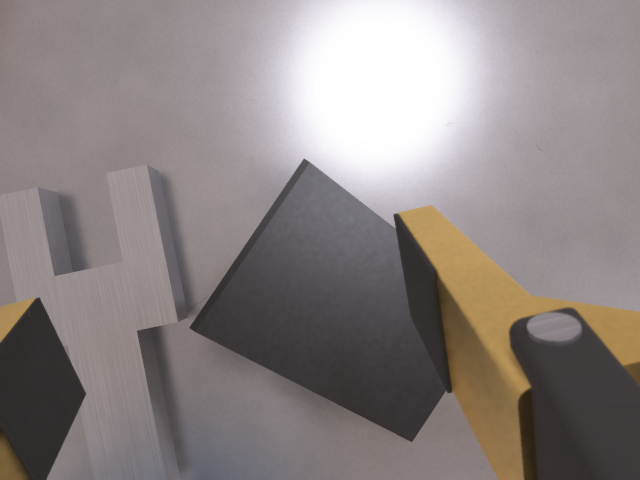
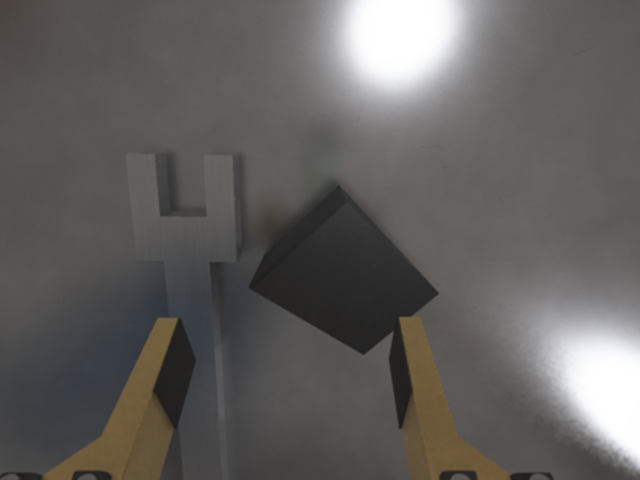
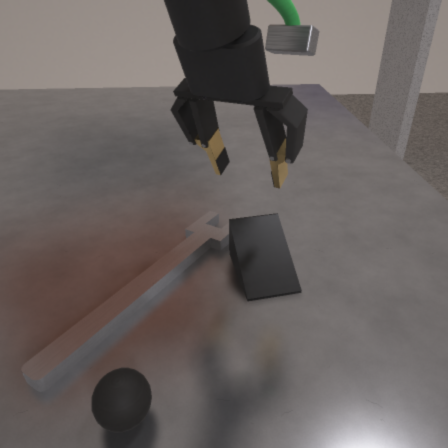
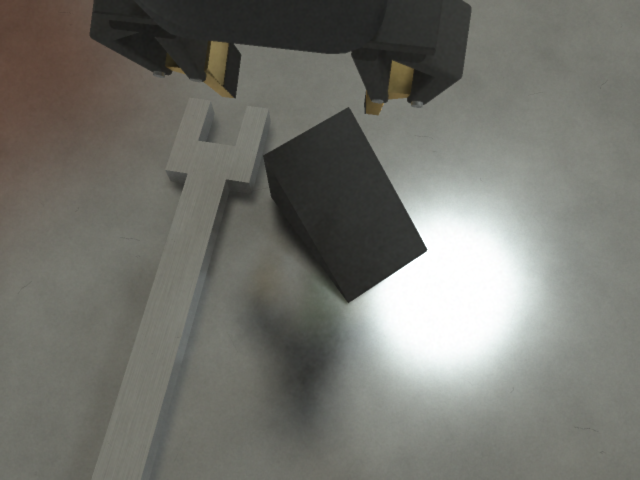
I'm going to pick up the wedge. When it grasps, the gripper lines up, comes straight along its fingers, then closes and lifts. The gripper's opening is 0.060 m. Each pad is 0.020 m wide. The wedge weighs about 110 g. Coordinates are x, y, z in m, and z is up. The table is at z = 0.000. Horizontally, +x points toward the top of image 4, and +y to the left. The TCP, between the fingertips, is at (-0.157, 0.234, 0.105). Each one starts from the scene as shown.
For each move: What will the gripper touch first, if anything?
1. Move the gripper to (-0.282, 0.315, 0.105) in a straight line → Nothing
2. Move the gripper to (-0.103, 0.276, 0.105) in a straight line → Nothing
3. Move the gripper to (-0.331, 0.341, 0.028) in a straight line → Nothing
